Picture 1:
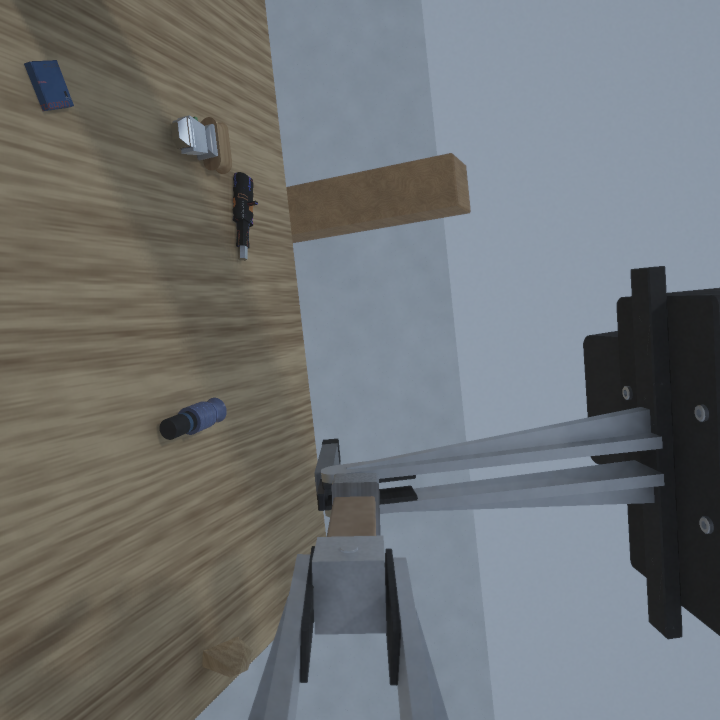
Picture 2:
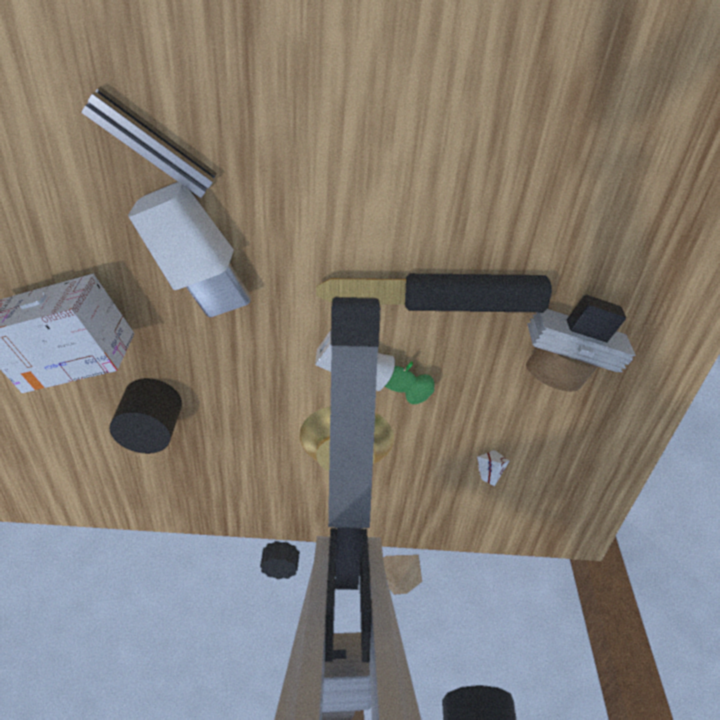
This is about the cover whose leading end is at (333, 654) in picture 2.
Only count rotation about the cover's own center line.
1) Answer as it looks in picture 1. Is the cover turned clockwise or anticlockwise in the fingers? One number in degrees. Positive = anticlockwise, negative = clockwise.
4

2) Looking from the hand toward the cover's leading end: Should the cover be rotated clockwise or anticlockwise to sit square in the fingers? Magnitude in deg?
Clockwise, 4°
